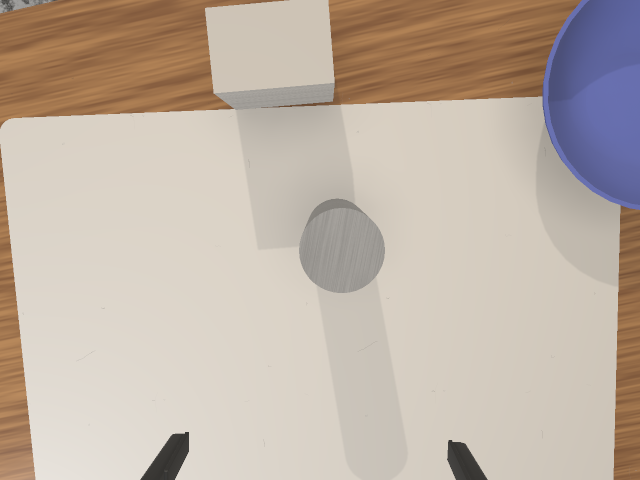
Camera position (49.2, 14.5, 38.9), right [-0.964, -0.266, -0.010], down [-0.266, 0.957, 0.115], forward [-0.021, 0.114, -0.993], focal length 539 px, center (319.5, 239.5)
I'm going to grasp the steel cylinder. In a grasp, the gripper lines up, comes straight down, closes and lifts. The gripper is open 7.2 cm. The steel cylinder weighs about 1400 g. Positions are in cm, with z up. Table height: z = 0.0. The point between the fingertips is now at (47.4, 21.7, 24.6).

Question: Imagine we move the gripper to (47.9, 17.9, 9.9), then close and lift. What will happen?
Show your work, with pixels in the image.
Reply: Open fingertips: (266, 242) and (399, 246)
Their height above the table: 9.9 cm
Way in: clear.
The fingers overlap it by 2.0 cm from their tips.
Width at the pads: 4.3 cm
Once gripped, the pads press on it head-on.
Weight: about 1400 g
Center of mass: (339, 237), 0.2 cm horizontally from the middle of where it's gripped
The pads can hold that.
Answer: It's held firmly, and lifts cleanly.
